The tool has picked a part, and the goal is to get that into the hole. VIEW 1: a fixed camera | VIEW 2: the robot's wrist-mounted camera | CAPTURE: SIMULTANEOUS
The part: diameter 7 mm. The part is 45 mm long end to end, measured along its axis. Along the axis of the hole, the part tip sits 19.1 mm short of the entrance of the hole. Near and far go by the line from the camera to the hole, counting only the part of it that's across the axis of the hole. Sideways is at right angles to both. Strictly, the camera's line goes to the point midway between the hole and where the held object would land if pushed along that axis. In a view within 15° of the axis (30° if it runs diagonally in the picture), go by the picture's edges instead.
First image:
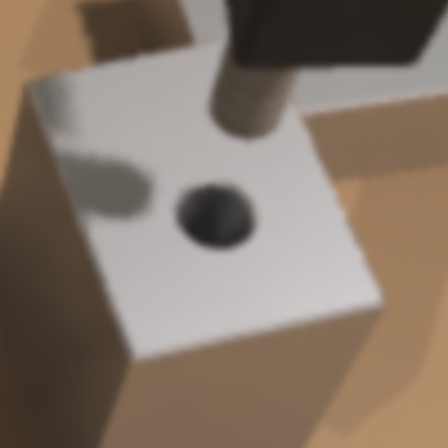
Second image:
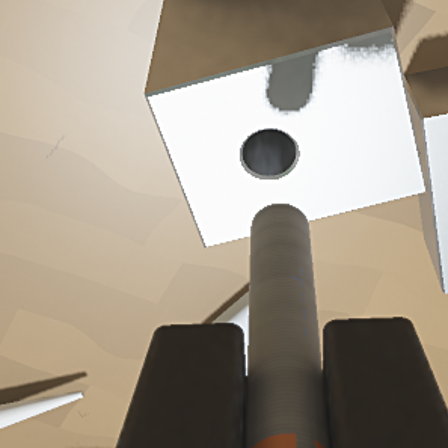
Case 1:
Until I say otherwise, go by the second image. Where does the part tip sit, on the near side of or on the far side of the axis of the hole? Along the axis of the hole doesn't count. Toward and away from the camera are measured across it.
near side
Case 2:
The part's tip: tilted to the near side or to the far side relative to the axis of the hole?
far side
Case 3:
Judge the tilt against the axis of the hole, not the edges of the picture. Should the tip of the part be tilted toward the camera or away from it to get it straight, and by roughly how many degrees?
Toward the camera, 3°
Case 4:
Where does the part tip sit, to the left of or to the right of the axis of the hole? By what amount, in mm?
right, 0.5 mm
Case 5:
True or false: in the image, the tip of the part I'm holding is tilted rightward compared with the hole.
True
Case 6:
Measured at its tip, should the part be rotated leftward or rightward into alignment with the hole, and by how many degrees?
Leftward, 2°
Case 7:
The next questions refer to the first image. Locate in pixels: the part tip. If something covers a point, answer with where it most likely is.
(245, 108)
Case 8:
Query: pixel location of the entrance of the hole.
(215, 214)
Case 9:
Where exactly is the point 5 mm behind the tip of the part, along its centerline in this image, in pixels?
(255, 80)
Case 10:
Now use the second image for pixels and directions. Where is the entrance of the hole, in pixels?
(269, 154)
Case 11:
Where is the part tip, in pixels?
(279, 227)
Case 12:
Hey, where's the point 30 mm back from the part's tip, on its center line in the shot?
(286, 416)
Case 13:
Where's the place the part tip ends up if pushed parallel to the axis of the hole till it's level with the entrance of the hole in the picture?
(272, 149)
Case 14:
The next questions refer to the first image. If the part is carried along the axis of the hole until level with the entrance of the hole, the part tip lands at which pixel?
(206, 210)
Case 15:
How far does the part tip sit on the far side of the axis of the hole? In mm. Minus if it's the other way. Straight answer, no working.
0.1
